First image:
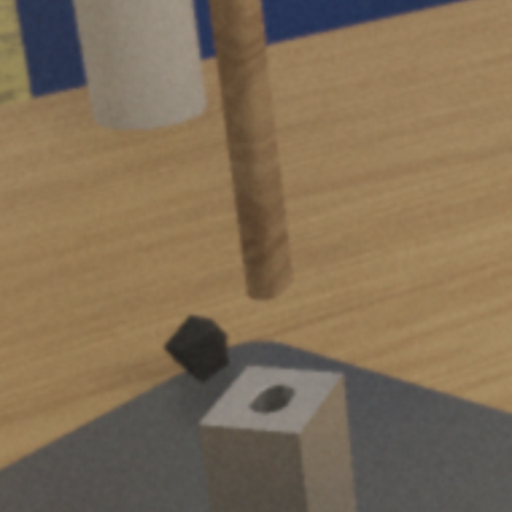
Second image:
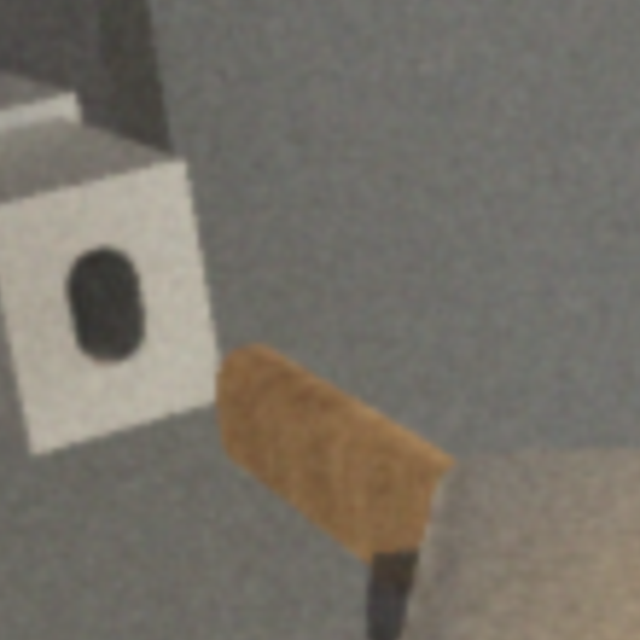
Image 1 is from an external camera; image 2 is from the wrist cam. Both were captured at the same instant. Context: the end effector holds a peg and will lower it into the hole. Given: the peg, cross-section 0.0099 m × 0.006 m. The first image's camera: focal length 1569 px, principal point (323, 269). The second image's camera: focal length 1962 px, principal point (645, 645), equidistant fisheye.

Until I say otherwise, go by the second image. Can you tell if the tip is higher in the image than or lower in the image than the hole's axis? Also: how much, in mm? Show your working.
Tip at (254, 406), hole at (107, 306)
Gap along the axis ≈ 23.0 mm
Pushed straight in, it lands at (160, 346)
Its miss has a component of 47.9 px toward the bottom of the picture
Scale that way ≈ 11.24 px/mm
Offset = 47.9 / 11.24 = 4.3 mm
Final answer: lower, 4.3 mm
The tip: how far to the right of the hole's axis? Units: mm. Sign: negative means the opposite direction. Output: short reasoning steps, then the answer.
Tip at (254, 406), hole at (107, 306)
Gap along the axis ≈ 23.0 mm
Pushed straight in, it lands at (160, 346)
Its miss has a component of 50.5 px to the right
Scale that way ≈ 11.04 px/mm
Offset = 50.5 / 11.04 = 4.6 mm
Final answer: 4.6
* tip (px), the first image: (270, 287)
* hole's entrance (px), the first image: (272, 398)
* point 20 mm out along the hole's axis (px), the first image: (260, 291)
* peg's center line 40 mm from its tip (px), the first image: (240, 48)
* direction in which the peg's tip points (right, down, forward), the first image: [0.10, 0.91, 0.40]
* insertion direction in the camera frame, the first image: [0.09, 0.92, 0.38]
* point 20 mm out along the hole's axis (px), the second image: (181, 353)
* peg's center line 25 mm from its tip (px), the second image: (390, 499)
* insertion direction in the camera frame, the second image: [-0.53, -0.33, 0.78]
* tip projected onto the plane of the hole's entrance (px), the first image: (284, 413)
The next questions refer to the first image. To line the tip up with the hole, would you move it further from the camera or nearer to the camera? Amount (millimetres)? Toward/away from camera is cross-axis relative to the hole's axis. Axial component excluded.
further, 6.0 mm
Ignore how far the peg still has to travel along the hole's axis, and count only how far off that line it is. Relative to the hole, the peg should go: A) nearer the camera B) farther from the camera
B
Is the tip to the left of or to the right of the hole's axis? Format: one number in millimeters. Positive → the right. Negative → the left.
1.8
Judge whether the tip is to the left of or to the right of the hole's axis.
right
